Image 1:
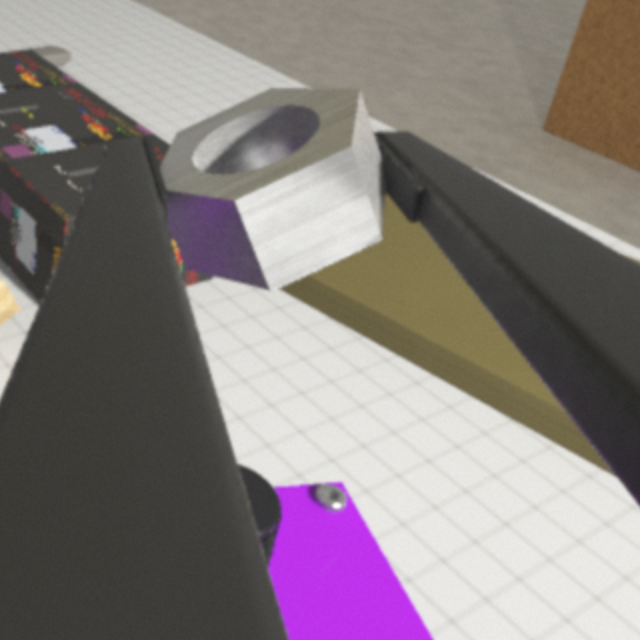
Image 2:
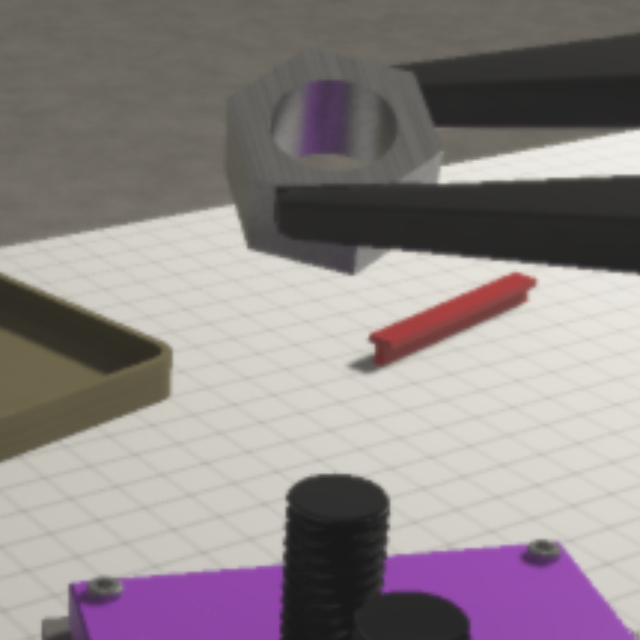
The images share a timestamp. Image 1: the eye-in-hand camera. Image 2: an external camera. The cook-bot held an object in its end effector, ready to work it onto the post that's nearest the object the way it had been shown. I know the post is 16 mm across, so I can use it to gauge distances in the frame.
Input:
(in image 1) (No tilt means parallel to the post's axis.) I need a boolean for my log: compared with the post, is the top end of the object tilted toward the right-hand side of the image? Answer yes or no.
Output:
no
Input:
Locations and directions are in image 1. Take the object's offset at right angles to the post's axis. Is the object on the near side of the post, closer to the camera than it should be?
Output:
No
